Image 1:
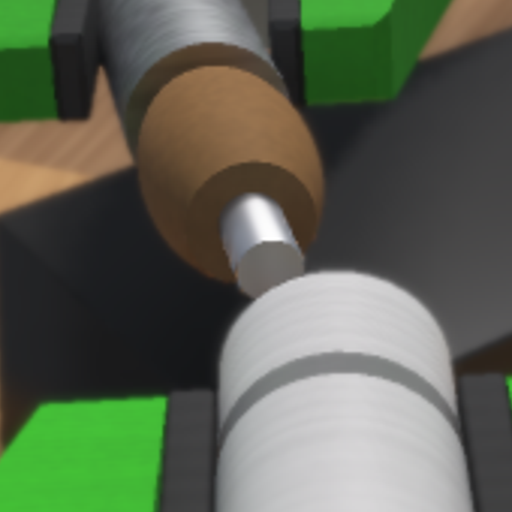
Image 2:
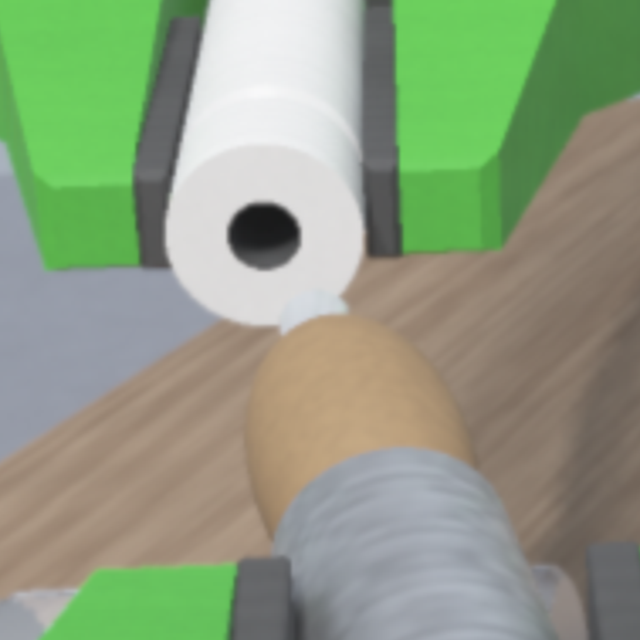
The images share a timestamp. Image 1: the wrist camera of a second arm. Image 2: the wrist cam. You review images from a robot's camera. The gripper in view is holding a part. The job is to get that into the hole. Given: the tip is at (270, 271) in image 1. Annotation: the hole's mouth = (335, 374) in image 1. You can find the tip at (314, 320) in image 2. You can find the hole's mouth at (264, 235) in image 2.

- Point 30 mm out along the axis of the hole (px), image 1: (319, 121)
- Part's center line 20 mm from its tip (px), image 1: (214, 136)
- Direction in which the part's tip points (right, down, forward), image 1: [0.15, 0.38, -0.91]
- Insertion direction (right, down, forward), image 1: [-0.01, 0.44, -0.90]
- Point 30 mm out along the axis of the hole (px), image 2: (235, 502)
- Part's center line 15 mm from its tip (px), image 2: (362, 467)
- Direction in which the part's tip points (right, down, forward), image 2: [-0.16, -0.45, 0.88]
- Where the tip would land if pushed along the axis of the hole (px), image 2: (318, 234)
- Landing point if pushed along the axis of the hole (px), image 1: (271, 379)

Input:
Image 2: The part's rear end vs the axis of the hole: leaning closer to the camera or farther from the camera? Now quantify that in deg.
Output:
1° farther

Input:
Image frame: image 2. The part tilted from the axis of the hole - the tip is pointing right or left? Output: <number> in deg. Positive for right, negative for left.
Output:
-10

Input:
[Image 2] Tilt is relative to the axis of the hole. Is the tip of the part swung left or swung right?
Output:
It's swung left.

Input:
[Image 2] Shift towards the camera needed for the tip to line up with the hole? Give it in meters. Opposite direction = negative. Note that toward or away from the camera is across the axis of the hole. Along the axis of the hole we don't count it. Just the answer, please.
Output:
-0.0003
